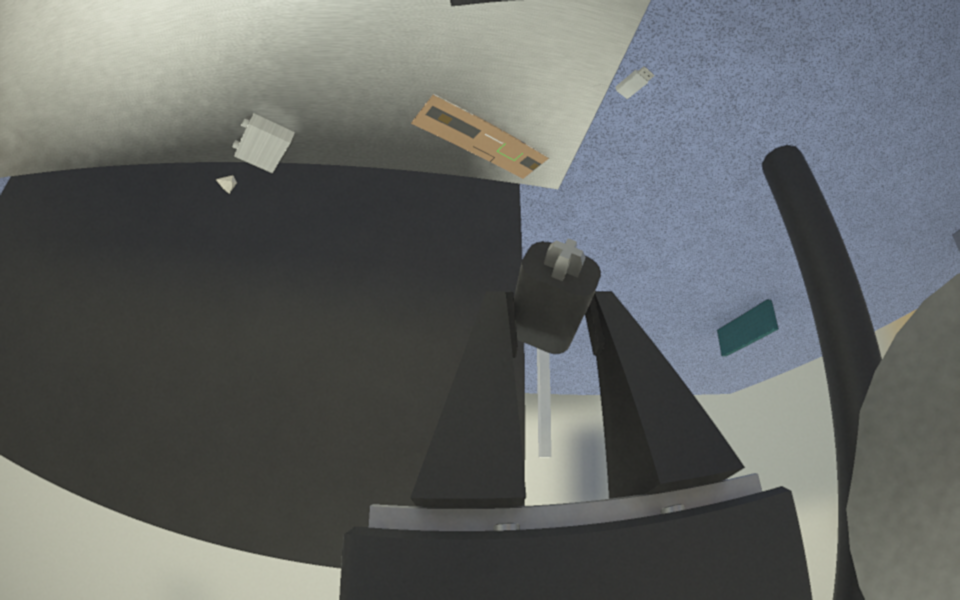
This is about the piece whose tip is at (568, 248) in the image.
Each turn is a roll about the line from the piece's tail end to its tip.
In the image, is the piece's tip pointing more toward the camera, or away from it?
Toward
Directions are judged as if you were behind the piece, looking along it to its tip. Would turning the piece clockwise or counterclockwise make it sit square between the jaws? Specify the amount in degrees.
Clockwise, 26°
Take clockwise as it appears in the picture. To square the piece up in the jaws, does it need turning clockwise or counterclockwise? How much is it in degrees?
Counterclockwise, 26°
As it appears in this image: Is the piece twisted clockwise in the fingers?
Yes
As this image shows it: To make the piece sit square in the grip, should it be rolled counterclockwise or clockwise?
Counterclockwise
